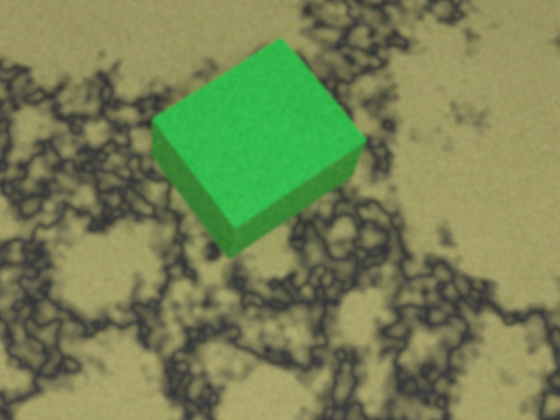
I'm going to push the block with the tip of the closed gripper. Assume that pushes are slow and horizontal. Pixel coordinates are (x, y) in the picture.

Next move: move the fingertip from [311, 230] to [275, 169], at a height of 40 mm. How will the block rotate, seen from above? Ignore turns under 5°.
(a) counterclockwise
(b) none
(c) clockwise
b
